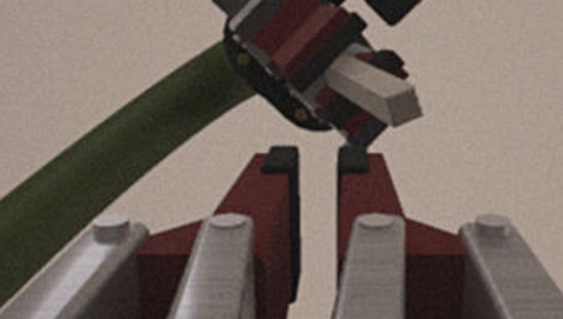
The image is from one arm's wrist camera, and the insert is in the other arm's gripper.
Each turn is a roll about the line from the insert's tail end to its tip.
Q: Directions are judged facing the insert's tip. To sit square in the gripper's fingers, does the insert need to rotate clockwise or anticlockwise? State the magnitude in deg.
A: Anticlockwise, 25 degrees
